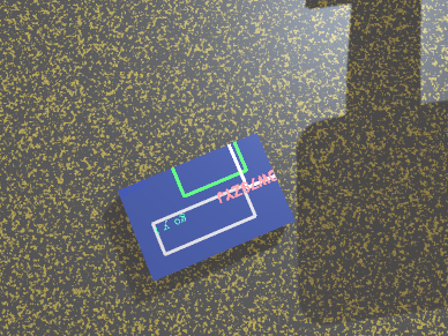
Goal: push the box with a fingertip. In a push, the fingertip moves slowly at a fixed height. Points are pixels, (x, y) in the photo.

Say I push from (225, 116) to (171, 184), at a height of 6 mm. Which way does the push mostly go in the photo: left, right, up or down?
down

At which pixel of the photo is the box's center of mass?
(205, 206)

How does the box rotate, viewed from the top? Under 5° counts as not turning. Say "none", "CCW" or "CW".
CCW
